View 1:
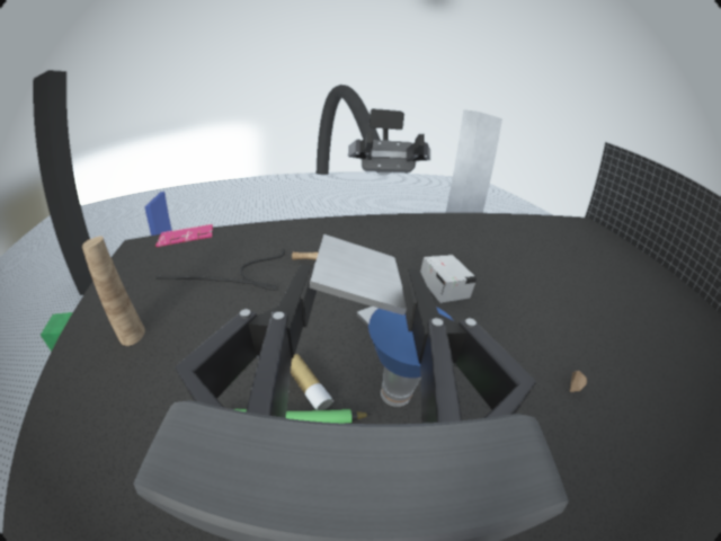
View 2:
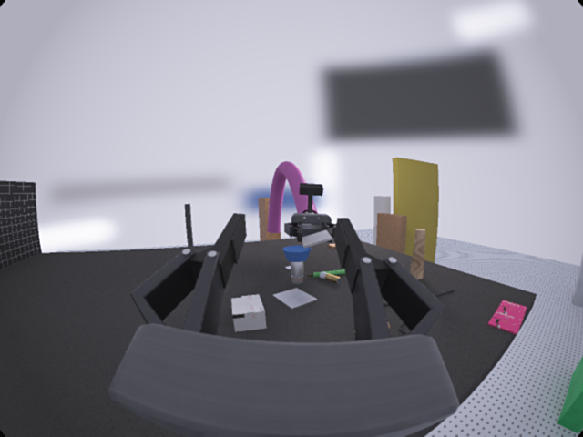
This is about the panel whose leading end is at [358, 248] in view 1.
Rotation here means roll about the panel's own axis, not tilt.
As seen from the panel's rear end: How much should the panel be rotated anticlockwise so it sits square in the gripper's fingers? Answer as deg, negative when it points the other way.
+18.0
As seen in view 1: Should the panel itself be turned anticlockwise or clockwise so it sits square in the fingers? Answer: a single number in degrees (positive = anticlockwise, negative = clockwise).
+18.0
